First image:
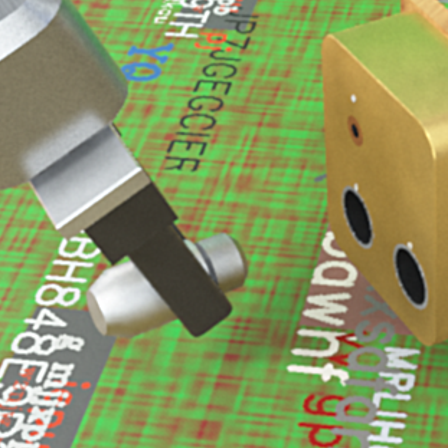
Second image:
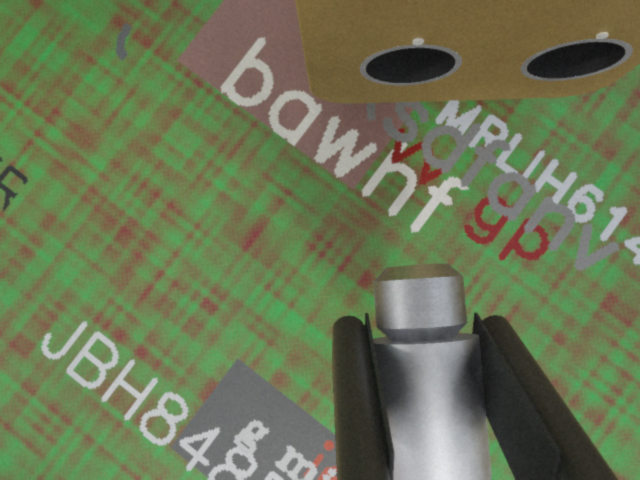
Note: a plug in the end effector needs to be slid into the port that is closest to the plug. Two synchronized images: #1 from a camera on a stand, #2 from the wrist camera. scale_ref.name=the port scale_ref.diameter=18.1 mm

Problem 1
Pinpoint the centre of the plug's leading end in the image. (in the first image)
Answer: [238, 256]

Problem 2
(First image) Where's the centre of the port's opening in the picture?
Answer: [357, 217]

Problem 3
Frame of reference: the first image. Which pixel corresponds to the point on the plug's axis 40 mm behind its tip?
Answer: [117, 304]

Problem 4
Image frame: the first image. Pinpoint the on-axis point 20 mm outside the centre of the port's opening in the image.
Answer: [300, 237]

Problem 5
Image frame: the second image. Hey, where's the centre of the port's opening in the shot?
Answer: [410, 66]

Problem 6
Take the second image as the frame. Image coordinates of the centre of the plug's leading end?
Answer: [416, 265]

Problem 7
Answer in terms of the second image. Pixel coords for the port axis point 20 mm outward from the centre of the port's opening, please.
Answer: [413, 163]

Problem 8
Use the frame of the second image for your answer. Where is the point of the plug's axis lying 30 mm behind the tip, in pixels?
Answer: [429, 422]

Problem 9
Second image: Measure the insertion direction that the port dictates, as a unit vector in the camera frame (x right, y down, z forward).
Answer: [-0.02, -1.00, 0.09]

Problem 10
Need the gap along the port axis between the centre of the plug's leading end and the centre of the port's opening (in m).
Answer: 0.0406 m

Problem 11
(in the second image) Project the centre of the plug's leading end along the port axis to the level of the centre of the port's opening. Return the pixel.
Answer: [410, 65]

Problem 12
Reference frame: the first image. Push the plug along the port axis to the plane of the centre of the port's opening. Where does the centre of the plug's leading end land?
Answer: [357, 214]

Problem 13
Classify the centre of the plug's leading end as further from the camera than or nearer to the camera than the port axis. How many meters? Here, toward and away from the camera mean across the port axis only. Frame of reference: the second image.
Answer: nearer, 0.0009 m

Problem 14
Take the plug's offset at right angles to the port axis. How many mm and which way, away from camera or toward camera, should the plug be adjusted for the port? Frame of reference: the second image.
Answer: 0.9 mm away from the camera.

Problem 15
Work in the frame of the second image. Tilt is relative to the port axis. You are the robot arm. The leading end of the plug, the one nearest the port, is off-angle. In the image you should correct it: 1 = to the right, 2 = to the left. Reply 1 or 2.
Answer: 1

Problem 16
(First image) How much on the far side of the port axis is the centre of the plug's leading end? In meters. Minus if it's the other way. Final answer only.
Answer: -0.0005

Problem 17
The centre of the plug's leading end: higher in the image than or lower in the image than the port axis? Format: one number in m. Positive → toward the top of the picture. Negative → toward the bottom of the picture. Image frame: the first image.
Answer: 0.0007

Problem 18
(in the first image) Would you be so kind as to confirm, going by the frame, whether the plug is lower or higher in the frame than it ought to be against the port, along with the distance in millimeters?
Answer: Higher, 0.7 mm
